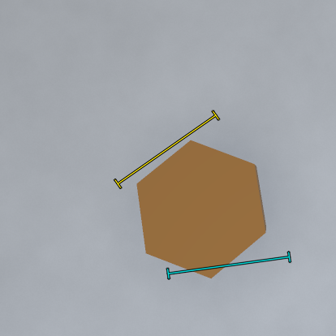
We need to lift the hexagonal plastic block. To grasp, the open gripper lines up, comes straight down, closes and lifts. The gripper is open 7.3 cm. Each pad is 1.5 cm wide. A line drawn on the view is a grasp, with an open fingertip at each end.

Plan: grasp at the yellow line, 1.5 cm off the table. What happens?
It slips out as the fingers close.
